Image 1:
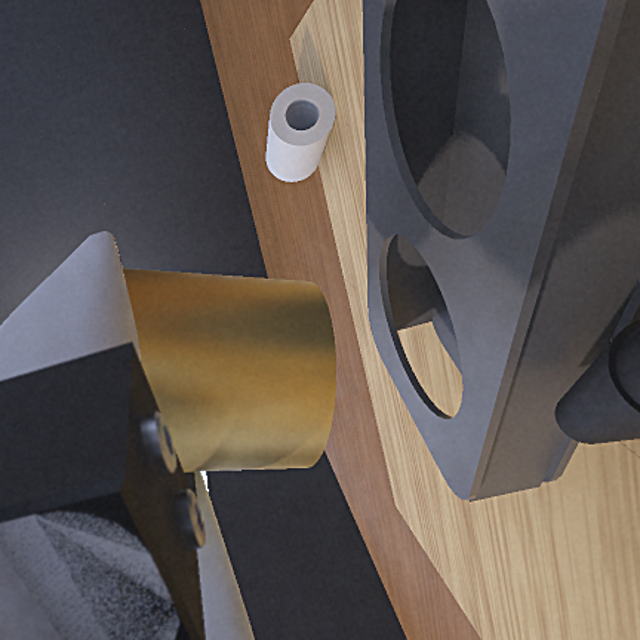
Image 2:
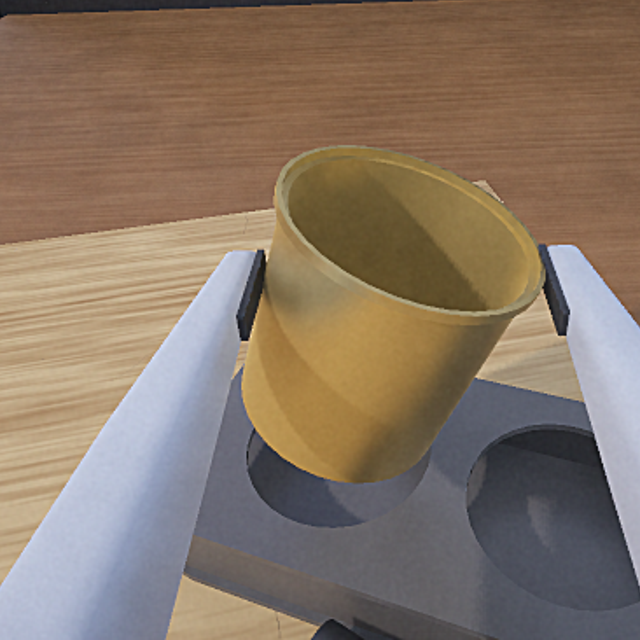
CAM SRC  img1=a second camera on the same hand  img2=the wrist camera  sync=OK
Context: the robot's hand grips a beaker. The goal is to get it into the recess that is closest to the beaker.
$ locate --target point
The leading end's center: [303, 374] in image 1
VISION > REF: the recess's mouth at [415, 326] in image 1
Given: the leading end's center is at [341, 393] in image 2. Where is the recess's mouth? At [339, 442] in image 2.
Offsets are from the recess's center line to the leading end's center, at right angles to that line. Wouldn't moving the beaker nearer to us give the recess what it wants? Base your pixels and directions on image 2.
No
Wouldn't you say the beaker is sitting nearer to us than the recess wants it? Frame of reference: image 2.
Yes
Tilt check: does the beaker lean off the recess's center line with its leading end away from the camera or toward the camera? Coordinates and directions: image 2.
Away
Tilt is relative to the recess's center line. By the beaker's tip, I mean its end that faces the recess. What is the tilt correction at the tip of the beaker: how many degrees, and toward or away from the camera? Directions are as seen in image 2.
4° toward the camera
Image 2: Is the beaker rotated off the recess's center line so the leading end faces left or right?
Left
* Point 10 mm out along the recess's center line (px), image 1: [376, 337]
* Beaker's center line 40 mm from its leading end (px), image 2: [399, 255]
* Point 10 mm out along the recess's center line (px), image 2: [336, 416]
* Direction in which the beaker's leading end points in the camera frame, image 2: [-0.31, 0.81, 0.50]
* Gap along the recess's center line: 31.6 mm
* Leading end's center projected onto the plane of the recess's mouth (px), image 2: [349, 483]
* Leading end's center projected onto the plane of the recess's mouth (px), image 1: [436, 338]
